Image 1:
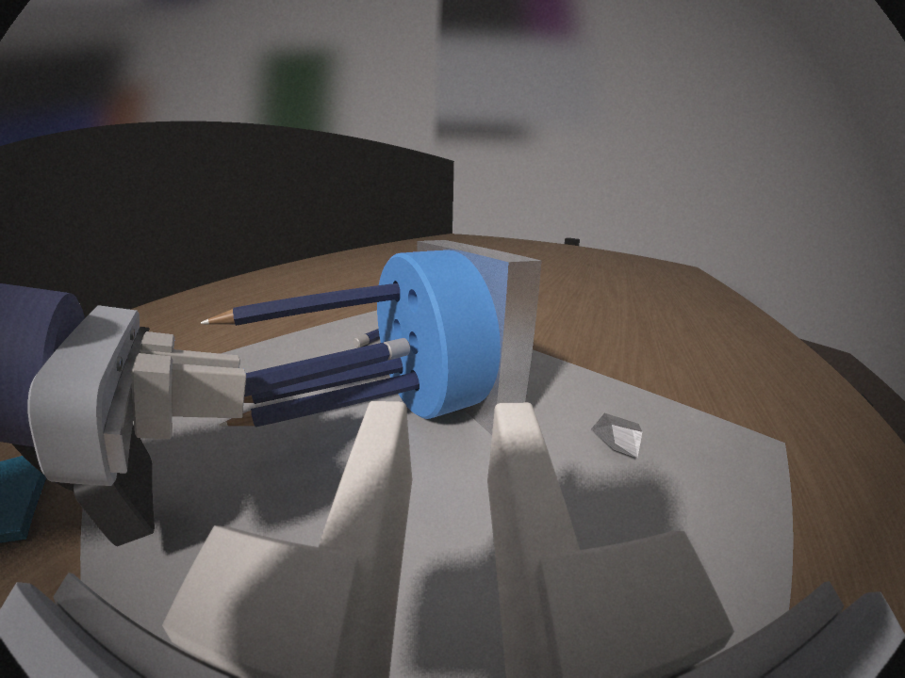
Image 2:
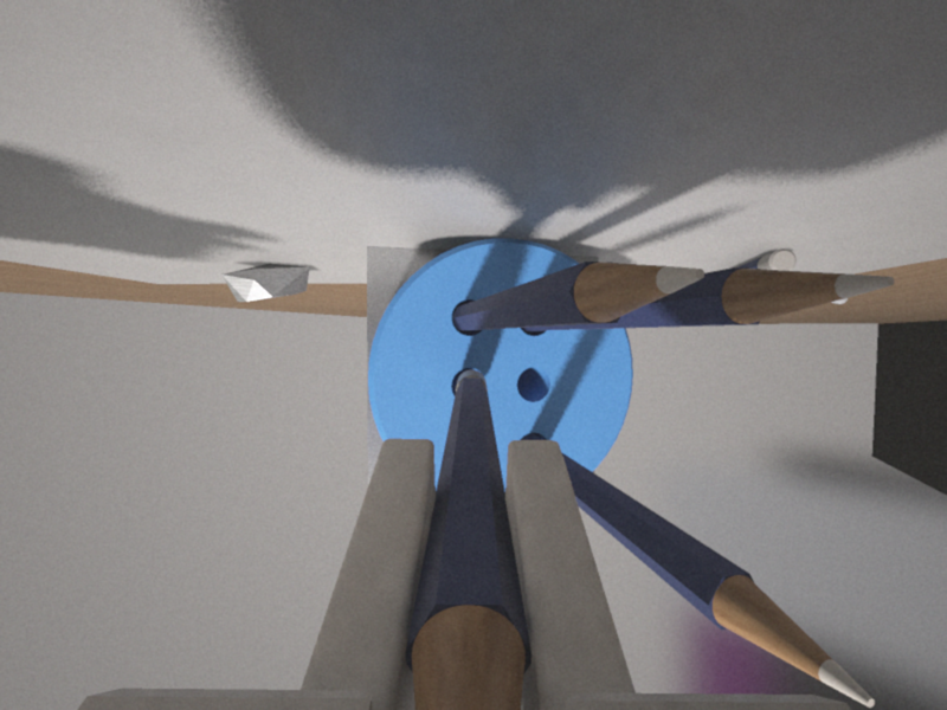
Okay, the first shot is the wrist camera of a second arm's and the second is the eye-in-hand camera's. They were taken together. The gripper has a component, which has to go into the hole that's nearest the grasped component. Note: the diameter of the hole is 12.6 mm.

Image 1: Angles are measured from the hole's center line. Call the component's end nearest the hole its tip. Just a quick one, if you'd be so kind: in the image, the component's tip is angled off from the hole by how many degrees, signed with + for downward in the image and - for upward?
-2°
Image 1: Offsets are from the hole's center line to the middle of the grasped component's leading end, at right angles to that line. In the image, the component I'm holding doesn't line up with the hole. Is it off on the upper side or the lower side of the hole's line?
lower
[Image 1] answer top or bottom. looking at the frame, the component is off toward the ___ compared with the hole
bottom
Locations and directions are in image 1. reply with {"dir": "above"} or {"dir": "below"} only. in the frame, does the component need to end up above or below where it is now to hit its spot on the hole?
{"dir": "above"}
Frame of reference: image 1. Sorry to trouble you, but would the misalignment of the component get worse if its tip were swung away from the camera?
Yes
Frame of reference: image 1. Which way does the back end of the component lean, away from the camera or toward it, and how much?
Toward the camera, 12 degrees.
